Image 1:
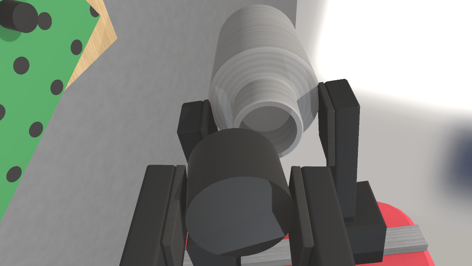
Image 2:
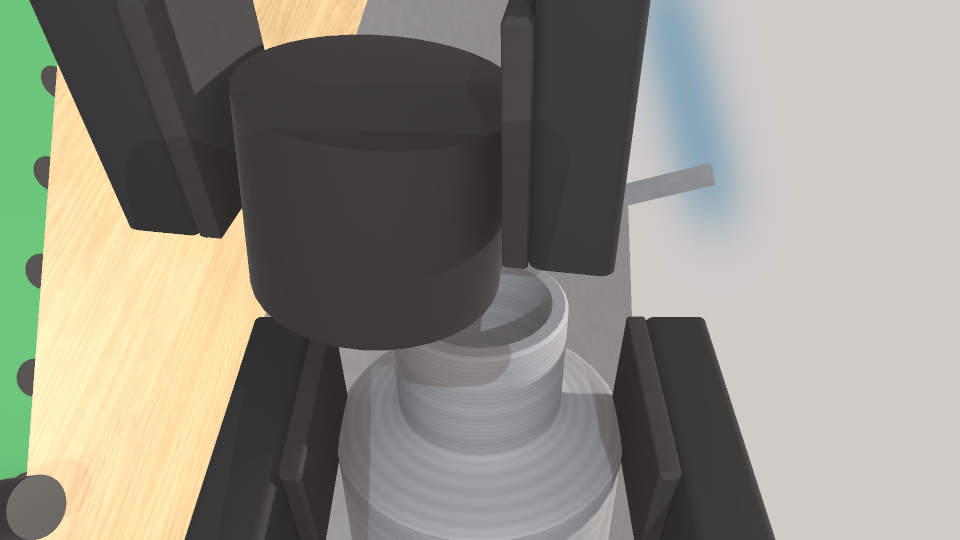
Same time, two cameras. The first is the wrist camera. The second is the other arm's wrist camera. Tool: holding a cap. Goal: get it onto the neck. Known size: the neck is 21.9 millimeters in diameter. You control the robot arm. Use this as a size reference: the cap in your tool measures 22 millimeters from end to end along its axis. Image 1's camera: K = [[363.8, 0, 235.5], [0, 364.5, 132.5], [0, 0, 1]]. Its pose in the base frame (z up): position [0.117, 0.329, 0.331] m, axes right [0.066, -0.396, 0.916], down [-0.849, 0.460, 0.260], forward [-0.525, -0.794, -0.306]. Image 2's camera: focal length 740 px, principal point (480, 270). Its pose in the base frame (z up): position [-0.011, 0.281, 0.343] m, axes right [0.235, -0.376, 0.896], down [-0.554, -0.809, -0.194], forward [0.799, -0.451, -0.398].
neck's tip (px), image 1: (267, 132)
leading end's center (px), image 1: (233, 166)
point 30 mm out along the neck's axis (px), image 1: (275, 198)
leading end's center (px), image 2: (377, 269)
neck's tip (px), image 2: (479, 300)
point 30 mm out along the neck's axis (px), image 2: (479, 61)
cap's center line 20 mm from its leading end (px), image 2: (380, 100)
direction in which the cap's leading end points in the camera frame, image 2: [-0.09, 0.81, 0.59]
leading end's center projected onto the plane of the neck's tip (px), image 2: (383, 327)
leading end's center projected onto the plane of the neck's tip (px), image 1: (234, 150)
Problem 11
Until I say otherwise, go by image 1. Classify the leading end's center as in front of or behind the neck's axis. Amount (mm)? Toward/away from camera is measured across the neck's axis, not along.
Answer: behind, 6.5 mm
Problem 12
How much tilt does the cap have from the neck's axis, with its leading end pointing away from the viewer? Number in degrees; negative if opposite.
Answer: -1
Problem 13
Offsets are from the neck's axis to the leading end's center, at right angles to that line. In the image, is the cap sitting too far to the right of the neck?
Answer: No
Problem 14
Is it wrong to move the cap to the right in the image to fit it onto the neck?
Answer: No
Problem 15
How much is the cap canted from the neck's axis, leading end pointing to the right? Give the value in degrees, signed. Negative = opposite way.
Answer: -5
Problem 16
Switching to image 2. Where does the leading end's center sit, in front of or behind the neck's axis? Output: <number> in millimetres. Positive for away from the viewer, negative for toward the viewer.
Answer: -4.3
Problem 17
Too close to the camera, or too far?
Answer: Too close.
